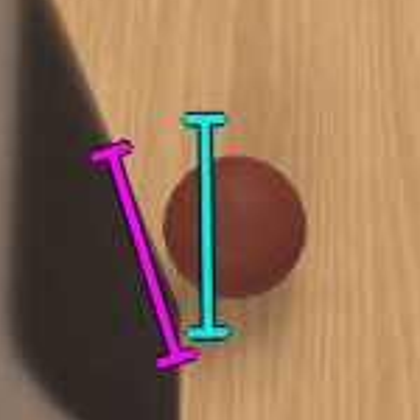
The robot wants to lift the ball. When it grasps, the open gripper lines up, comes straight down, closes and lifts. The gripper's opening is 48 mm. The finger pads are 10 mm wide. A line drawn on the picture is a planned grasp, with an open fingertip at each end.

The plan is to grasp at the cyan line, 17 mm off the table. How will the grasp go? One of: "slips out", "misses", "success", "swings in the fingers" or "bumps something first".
success
